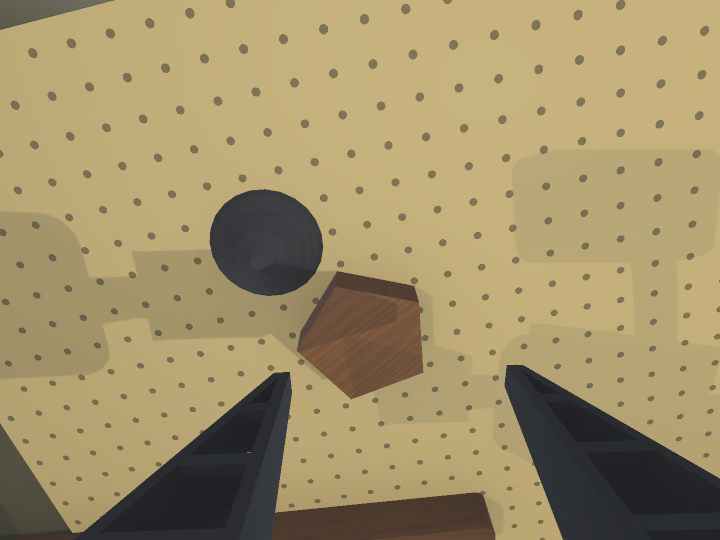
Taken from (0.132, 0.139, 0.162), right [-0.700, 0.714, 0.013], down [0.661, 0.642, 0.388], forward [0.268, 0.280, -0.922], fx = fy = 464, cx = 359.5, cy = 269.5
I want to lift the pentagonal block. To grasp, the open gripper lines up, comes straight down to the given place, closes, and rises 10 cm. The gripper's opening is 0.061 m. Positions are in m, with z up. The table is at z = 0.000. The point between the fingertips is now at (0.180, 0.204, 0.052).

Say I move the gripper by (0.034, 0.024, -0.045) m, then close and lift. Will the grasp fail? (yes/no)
yes

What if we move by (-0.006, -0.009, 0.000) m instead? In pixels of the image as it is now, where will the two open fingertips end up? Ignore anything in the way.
(279, 351) and (501, 344)

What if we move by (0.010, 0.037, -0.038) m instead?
(357, 392) and (514, 387)

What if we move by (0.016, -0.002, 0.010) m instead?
(241, 437) and (465, 430)

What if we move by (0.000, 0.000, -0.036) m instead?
(303, 320) and (474, 315)

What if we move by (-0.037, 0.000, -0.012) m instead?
(381, 279) and (593, 272)

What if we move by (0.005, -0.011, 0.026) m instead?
(226, 437) and (491, 429)

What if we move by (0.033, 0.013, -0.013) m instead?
(259, 439) and (441, 433)
